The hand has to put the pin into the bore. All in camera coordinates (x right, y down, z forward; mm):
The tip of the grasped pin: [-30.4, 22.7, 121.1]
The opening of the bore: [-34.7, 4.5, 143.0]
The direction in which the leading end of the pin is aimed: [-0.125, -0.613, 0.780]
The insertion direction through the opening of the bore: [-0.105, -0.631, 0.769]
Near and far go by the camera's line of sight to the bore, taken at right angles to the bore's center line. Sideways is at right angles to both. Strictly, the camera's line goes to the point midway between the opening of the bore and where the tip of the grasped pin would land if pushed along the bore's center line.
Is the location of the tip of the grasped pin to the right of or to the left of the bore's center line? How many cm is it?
Right, 0.1 cm

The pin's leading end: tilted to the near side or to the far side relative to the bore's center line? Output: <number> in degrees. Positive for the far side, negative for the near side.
1

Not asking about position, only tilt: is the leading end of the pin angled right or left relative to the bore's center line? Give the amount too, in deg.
Left, 1 deg
